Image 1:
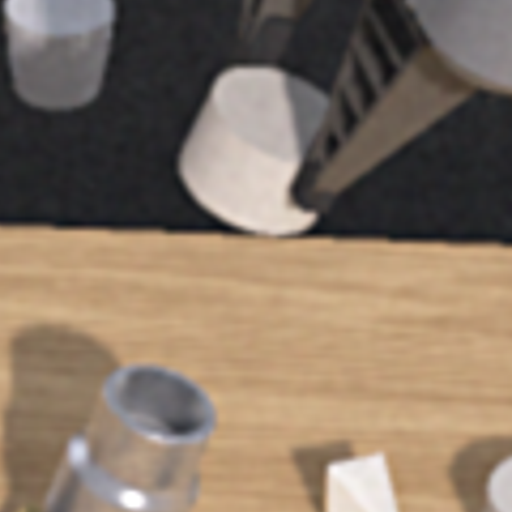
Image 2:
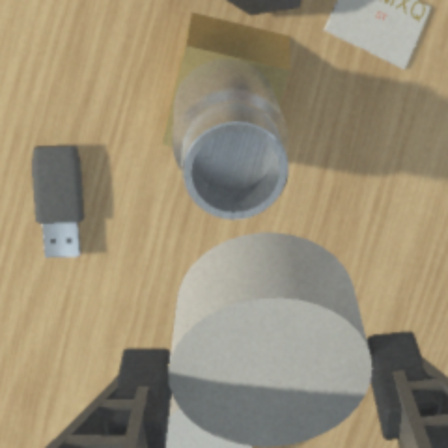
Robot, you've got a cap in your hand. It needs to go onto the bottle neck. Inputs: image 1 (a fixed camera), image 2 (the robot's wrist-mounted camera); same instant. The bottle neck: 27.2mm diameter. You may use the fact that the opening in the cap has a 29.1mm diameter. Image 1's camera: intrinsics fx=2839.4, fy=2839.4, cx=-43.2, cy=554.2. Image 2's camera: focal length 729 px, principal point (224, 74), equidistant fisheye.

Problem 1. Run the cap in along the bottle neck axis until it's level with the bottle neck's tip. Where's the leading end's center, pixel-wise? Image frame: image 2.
(242, 173)
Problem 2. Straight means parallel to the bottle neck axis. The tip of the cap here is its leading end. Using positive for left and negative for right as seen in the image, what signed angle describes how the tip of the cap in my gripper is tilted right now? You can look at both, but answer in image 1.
4°
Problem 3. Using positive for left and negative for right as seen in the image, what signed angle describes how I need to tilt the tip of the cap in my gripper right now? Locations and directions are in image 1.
-4°
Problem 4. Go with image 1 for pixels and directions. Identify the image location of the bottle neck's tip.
(161, 401)
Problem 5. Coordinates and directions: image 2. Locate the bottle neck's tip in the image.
(235, 172)
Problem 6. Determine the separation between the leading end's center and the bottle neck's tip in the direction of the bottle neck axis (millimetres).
61.2
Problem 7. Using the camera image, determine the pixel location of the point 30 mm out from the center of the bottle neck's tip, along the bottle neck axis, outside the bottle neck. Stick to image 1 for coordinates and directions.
(203, 301)
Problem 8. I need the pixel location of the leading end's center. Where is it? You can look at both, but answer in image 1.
(248, 184)
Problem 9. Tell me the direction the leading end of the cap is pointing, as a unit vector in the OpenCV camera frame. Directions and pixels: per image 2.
[0.02, -0.31, 0.95]
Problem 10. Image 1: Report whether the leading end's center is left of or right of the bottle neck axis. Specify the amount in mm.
0.6 mm left
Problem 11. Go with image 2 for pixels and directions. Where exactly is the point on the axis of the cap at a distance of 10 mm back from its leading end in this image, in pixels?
(268, 342)
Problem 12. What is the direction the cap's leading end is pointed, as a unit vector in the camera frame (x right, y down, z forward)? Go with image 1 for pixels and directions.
[-0.31, 0.66, 0.68]
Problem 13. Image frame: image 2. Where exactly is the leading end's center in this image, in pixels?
(266, 307)
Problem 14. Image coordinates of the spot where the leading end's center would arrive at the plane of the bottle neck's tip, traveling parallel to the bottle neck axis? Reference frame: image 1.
(161, 397)
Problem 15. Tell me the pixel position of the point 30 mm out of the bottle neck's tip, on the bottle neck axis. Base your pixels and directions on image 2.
(244, 227)
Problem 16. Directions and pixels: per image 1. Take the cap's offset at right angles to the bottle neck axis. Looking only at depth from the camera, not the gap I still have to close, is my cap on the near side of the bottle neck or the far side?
It's on the far side.
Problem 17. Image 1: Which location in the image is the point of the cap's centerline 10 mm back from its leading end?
(266, 149)
